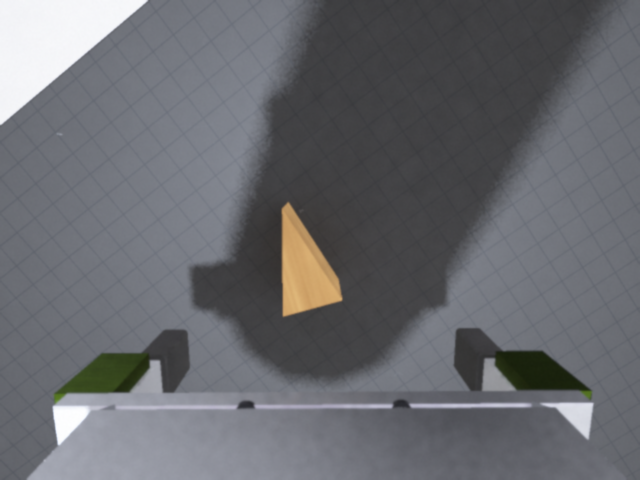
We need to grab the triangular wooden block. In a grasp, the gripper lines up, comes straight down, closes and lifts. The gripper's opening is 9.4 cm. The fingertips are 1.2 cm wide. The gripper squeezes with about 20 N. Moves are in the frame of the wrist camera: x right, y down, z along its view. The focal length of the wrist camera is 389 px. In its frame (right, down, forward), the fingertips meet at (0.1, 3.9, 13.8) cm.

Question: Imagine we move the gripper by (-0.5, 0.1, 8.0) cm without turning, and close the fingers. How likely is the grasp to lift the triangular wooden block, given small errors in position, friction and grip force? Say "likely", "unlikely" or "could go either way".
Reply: unlikely

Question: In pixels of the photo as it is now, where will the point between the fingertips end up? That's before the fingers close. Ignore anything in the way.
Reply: (313, 310)

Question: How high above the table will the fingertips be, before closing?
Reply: 1.5 cm

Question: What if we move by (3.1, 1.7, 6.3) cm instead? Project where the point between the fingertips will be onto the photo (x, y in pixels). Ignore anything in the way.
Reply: (380, 348)

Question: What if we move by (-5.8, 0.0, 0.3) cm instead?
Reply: (162, 346)
